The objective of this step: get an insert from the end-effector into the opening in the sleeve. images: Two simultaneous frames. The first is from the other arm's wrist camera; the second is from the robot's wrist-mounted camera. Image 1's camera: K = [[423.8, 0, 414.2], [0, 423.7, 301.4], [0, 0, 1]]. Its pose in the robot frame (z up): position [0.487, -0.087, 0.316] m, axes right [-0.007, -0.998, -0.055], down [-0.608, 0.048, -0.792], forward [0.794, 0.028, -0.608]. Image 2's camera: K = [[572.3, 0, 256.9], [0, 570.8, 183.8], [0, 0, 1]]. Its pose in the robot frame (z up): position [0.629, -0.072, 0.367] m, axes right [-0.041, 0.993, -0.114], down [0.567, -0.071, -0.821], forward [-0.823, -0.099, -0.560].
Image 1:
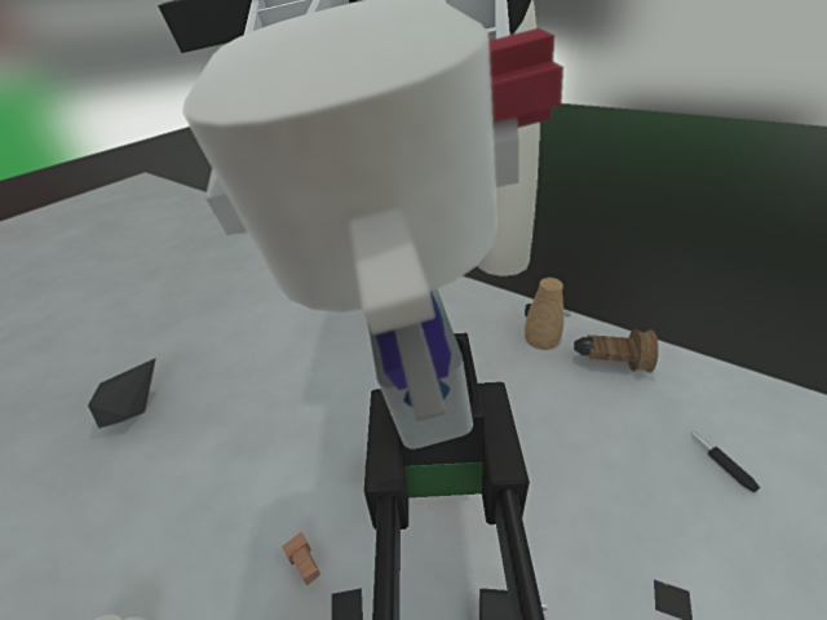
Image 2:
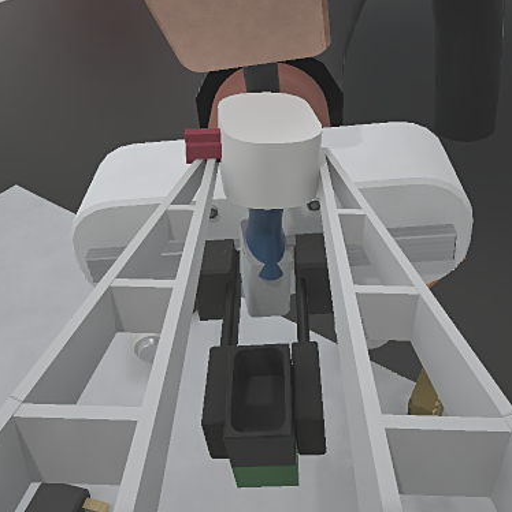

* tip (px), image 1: (425, 387)
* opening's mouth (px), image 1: (437, 370)
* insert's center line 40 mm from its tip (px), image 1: (350, 117)
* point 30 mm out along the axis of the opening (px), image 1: (431, 232)
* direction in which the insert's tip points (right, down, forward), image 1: [0.18, 0.70, 0.69]
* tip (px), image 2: (263, 291)
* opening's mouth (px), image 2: (258, 387)
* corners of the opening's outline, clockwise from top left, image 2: (234, 349), (283, 346), (285, 430), (229, 432)
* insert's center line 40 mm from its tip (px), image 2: (267, 140)
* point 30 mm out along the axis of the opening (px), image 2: (241, 304)
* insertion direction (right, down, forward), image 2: [0.11, 0.78, 0.62]
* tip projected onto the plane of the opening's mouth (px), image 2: (268, 325)
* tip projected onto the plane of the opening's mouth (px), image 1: (429, 444)
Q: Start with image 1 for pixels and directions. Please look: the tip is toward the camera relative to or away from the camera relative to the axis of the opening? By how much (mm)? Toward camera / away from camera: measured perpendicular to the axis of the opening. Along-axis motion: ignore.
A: toward, 17.6 mm
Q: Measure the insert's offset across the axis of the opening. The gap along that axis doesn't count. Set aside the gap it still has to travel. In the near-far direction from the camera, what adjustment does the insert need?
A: Move it farther from the camera.
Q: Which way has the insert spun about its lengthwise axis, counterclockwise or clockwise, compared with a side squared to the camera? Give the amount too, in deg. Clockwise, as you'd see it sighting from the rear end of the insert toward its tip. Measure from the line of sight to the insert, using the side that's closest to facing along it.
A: clockwise, 1 degree
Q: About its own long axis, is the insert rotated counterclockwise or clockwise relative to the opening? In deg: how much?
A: counterclockwise, 9 degrees
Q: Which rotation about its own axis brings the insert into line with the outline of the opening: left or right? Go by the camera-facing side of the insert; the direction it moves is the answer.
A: left
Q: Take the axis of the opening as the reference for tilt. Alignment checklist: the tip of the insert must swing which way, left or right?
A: left
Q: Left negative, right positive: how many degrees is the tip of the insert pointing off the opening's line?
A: 7°
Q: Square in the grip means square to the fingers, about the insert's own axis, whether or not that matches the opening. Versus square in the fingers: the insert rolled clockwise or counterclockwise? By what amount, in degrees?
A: counterclockwise, 9 degrees
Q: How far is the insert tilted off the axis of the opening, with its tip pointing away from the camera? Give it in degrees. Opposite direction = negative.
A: 11
